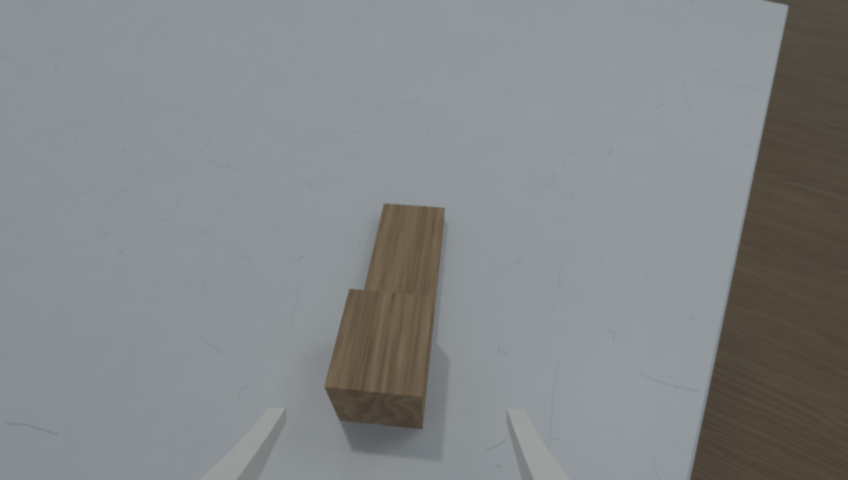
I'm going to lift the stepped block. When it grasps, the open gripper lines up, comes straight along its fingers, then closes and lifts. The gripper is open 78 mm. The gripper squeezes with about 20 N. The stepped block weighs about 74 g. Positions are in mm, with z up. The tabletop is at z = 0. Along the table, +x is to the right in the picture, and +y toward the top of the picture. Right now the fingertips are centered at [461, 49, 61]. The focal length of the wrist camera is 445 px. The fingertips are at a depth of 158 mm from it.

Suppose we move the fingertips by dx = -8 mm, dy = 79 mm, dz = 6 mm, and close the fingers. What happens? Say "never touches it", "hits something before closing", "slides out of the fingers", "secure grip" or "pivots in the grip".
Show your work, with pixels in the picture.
Open fingertips: [300, 234] and [470, 234]
Their height above the table: 67 mm
Way in: clear.
Between the pads: nothing. They close 30 mm to the side of it.
Answer: never touches it
